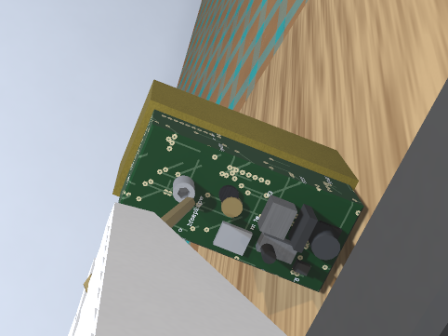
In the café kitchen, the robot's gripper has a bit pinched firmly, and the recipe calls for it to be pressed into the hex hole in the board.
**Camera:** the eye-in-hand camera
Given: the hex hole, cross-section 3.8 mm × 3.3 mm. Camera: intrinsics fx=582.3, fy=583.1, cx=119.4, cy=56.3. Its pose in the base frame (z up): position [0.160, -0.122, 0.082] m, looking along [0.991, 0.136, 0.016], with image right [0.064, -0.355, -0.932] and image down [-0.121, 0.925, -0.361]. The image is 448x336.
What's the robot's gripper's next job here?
Swing the bit's rear end 10 degrees right and 18 degrees away from the camera, pivoting on its tip. Twist it 13 degrees counterclockwise, as seen from its rear end. Move the bit 1.6 mm left. Then push it straight in.

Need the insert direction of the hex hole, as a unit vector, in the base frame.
[1.00, -0.10, 0.00]

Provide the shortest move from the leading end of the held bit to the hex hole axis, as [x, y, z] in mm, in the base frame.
[0.0, 0.5, 1.5]

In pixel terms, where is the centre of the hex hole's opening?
[183, 193]

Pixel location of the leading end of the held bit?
[189, 202]

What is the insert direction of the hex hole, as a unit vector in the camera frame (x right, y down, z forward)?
[0.10, -0.21, 0.97]

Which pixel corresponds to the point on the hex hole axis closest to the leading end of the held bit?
[183, 202]

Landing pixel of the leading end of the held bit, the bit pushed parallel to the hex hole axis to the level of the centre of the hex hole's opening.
[189, 193]
